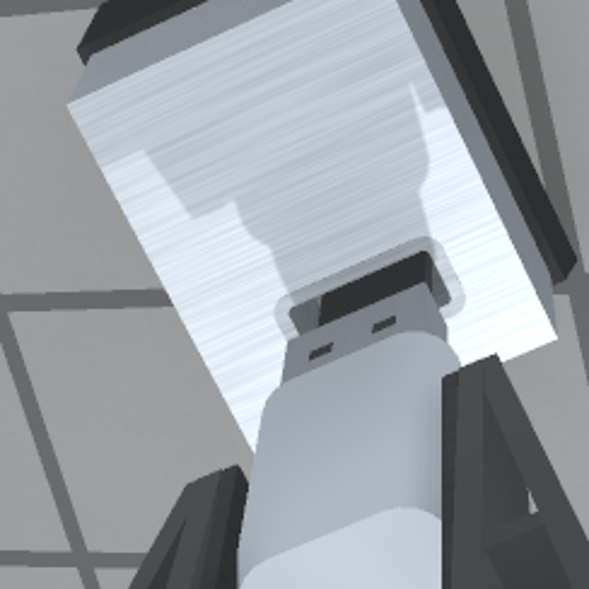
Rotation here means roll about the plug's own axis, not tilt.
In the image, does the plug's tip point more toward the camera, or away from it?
away
